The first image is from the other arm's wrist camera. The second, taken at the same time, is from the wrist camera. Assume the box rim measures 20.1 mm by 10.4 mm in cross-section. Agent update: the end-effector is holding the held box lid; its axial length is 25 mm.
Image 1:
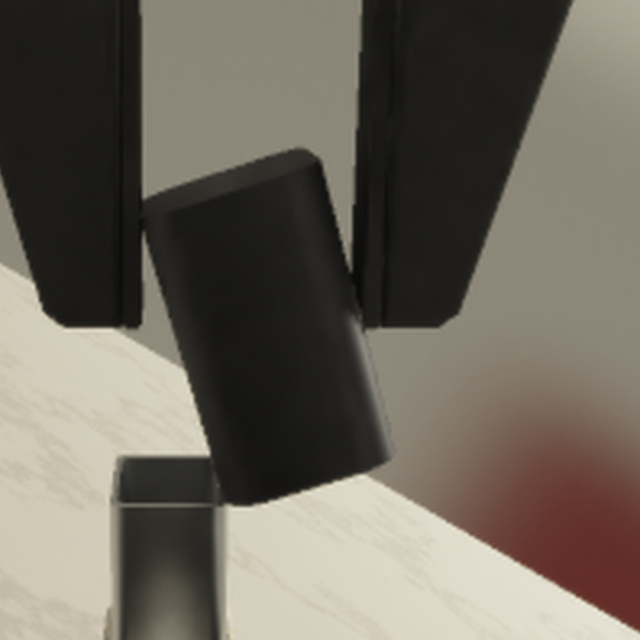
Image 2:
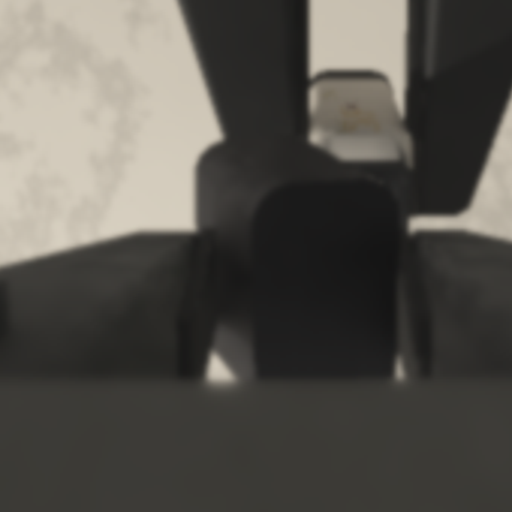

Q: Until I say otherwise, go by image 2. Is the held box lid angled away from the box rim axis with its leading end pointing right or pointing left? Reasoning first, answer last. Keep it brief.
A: Leading end at [260, 244]
20 mm back along its center line: [312, 290]
If it were straight, that would be at [254, 293]
The difference has a component of 57.7 px right
At about 9.73 px/mm, that's 57.7 / 9.73 = 5.9 mm
Its rear end leans asin(5.9 / 20) = 17° that way, so its leading end points left
Answer: Left

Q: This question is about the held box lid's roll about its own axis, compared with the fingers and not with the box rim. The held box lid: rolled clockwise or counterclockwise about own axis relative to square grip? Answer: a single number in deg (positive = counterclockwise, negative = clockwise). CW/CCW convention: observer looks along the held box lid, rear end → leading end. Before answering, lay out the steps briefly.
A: Across its leading end, its midline runs from [258, 136] to [261, 347]
Square in the fingers, that would run from [258, 136] to [261, 347]
So it's rolled about 0°
Answer: 0

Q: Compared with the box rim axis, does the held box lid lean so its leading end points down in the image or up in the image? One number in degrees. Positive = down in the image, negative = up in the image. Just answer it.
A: 0

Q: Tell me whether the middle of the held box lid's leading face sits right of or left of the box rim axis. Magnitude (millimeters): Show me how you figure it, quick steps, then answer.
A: Leading end at [260, 244], box rim at [365, 244]
Gap along the axis ≈ 2.4 mm
Pushed straight on, it lands at [260, 238]
Its miss has a component of 104.5 px left
Scale that way ≈ 8.53 px/mm
Offset = 104.5 / 8.53 = 12.3 mm
Answer: 12.3 mm left
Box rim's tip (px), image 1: [168, 479]
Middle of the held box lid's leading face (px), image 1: [302, 455]
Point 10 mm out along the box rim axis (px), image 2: [368, 267]
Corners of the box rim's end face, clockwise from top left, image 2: [320, 159], [411, 159], [407, 325], [320, 325]
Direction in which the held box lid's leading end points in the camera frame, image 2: [-0.31, -0.27, 0.91]
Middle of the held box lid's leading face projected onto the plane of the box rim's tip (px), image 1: [301, 481]

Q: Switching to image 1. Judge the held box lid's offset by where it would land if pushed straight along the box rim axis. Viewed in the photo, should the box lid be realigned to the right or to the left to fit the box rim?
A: Left
